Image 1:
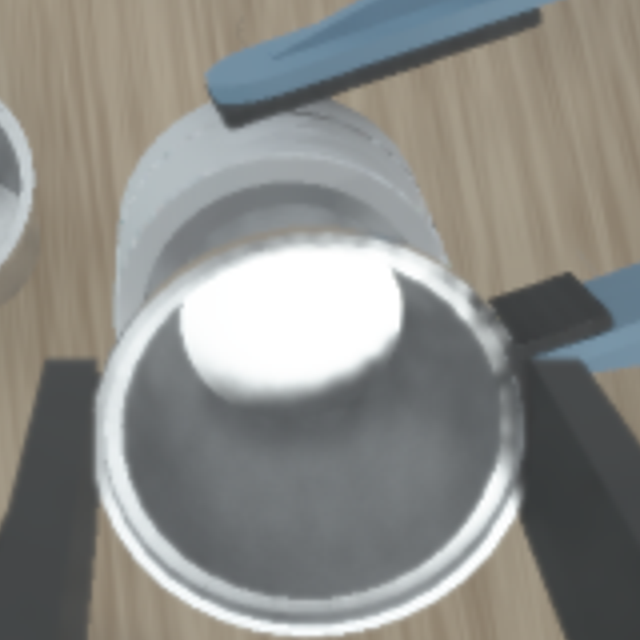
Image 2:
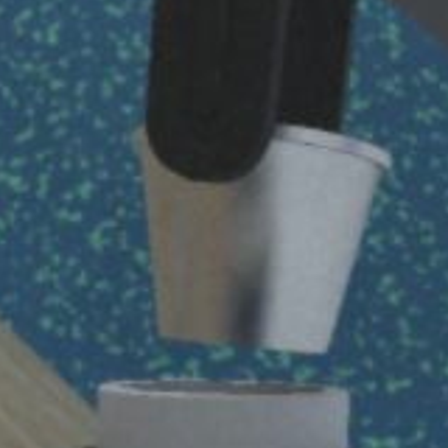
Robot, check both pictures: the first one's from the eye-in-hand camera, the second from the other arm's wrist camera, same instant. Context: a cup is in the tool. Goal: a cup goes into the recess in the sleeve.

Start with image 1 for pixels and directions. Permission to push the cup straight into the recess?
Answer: Not yet. Swing the cup's back end 4 deg away from the viewer, pivoting on its leading end. Move the cup 2.9 mm away from the viewer. Then guide it straight in.
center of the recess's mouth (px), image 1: (284, 313)
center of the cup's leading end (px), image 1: (290, 316)
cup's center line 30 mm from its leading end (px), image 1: (313, 442)
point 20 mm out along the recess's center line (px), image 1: (299, 402)
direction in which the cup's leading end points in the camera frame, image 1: [0.00, -0.29, 0.96]
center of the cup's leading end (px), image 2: (242, 344)
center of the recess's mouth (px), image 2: (223, 386)
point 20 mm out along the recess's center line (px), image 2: (225, 256)
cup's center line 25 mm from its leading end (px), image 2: (258, 181)
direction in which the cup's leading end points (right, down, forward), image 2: [-0.09, 0.99, 0.14]
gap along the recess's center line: 6.6 mm
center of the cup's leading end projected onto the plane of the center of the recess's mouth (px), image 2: (241, 387)
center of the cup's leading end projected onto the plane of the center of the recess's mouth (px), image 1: (285, 289)

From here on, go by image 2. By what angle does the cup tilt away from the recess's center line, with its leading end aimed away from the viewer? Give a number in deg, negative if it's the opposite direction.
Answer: 1
